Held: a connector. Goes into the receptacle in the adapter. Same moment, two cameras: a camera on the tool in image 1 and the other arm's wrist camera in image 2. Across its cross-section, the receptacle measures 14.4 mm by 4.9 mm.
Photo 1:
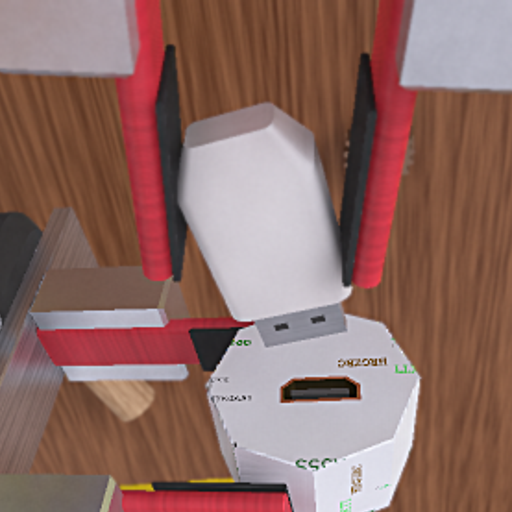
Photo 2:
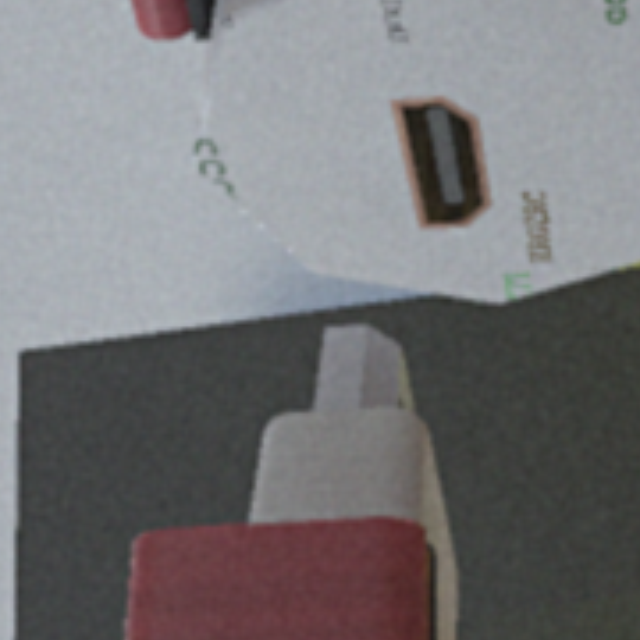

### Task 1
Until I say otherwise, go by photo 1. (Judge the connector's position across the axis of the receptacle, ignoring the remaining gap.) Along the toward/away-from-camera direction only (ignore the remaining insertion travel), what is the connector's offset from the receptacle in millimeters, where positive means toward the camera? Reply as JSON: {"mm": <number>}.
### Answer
{"mm": 4}

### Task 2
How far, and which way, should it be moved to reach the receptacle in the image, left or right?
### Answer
2 mm right

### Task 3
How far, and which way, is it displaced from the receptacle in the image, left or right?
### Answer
2 mm left

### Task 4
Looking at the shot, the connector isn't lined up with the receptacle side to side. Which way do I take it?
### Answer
Right

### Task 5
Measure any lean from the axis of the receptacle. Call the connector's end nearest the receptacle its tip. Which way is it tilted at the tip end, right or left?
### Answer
right
